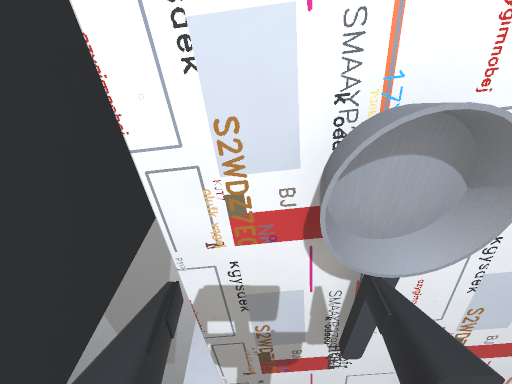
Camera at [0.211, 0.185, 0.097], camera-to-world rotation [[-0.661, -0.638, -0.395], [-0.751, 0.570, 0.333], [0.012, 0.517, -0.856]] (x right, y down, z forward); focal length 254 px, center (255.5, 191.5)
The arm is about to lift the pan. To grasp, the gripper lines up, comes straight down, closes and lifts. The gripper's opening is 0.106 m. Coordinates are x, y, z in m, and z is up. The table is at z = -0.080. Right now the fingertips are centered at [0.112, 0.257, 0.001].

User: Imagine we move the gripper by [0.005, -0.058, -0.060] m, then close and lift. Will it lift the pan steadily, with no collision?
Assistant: No
